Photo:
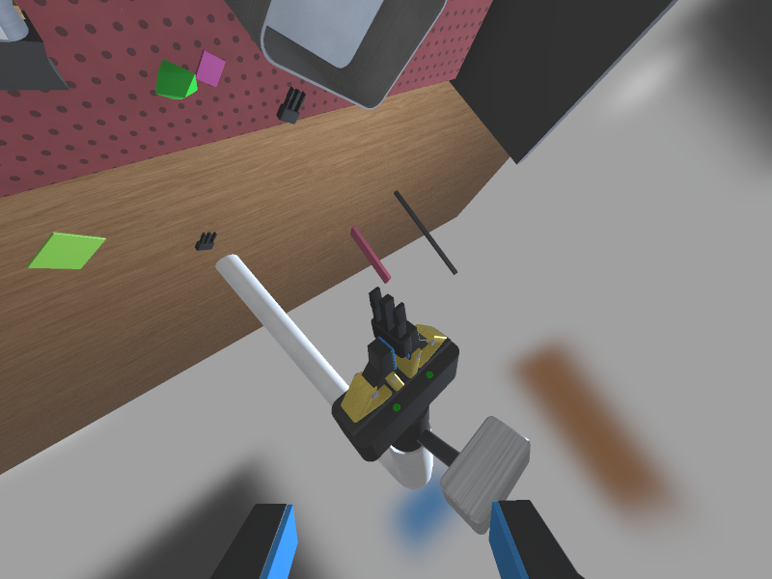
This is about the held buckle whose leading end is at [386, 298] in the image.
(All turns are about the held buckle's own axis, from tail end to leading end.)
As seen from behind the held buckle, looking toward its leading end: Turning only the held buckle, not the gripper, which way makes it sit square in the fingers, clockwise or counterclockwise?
counterclockwise
